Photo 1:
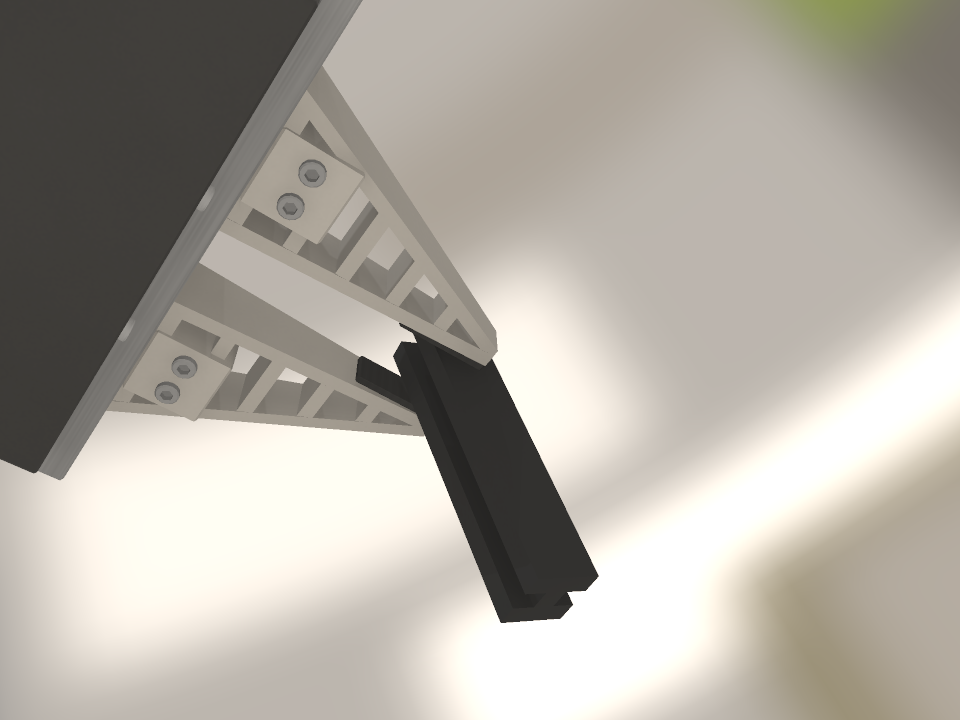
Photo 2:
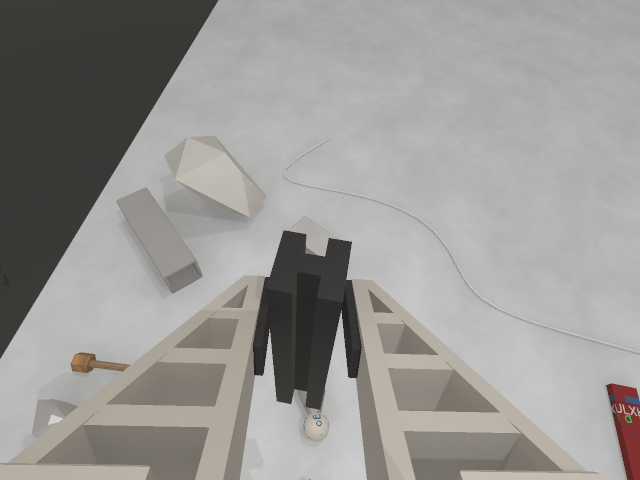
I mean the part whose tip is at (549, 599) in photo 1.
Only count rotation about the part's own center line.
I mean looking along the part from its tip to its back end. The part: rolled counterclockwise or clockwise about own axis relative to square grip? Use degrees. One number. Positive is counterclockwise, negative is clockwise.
9
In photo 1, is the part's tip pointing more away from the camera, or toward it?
Toward
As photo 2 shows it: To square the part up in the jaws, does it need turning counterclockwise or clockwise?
Counterclockwise
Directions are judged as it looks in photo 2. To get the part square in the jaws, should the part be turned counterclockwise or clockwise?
Counterclockwise
